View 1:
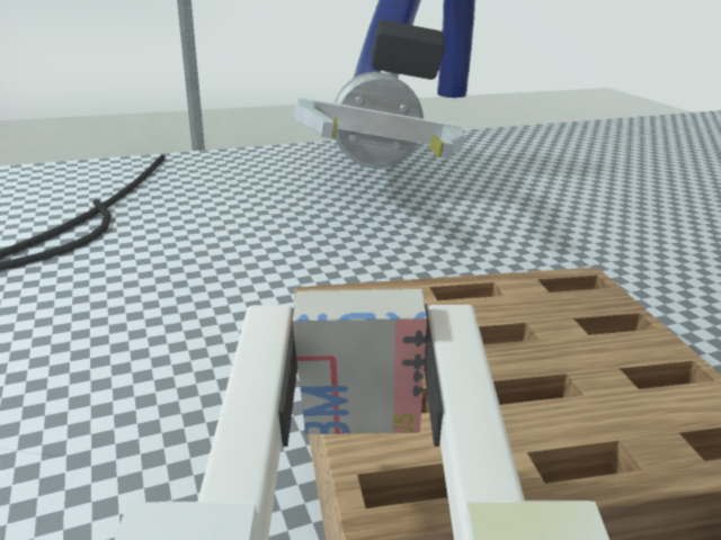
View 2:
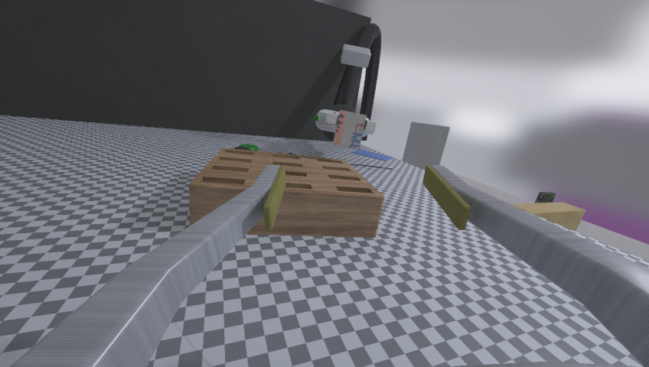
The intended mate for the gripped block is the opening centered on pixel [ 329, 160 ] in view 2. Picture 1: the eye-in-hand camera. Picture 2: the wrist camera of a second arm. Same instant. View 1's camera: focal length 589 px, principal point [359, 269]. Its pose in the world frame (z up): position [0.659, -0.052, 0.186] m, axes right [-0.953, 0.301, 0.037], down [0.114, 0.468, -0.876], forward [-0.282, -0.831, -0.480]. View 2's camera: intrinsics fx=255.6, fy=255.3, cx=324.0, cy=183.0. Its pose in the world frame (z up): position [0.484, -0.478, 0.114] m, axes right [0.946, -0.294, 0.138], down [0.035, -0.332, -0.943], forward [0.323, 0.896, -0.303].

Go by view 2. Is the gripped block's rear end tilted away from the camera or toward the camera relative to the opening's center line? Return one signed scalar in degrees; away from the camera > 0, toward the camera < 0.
+6.0
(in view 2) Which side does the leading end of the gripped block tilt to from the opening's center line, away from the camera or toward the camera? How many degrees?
toward, 6.0°
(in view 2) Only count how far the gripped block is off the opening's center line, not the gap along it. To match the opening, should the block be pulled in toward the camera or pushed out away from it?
Pushed out
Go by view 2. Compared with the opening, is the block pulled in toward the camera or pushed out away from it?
Pulled in
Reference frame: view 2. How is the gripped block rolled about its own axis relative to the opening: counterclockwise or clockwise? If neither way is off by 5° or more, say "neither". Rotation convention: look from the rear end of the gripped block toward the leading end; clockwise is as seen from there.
clockwise
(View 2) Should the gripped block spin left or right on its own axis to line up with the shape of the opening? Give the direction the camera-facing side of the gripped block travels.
right
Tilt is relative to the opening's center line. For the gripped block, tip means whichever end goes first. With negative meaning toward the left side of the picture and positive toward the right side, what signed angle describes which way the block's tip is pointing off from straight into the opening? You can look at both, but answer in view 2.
-2.9°
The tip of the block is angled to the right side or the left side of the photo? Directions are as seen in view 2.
It is angled to the left side.
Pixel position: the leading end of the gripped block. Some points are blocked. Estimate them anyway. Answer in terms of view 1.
[362, 417]
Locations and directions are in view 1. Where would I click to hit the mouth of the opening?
[415, 483]
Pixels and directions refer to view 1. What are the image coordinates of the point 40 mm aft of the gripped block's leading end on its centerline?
[359, 312]
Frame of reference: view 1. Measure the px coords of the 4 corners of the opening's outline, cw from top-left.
[356, 474], [460, 460], [475, 493], [365, 509]
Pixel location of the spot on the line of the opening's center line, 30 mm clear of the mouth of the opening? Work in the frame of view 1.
[423, 409]
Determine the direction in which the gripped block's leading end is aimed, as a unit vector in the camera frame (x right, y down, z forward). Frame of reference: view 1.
[0.02, 0.82, 0.57]
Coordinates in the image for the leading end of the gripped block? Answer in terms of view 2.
[345, 146]
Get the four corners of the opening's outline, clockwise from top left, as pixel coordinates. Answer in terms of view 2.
[316, 158], [341, 160], [343, 163], [318, 161]
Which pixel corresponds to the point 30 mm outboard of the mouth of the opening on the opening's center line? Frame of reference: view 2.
[333, 138]
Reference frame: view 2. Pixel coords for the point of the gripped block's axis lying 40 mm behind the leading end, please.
[352, 115]
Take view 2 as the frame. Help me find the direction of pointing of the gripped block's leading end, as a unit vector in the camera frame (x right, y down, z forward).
[-0.20, 0.96, 0.20]
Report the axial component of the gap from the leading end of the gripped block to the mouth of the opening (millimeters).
22.1 mm
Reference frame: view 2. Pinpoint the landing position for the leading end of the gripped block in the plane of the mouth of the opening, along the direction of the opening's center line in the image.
[342, 163]
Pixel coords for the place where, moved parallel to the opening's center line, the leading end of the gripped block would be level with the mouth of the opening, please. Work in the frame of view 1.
[359, 470]
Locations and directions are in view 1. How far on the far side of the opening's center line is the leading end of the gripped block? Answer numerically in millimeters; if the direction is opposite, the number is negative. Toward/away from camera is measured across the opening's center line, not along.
+2.8
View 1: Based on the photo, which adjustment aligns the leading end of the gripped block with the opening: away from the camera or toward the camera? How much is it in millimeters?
toward, 2.8 mm
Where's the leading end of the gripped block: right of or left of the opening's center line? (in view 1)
left
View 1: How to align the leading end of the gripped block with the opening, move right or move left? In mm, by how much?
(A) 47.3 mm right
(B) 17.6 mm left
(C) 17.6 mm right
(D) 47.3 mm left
C
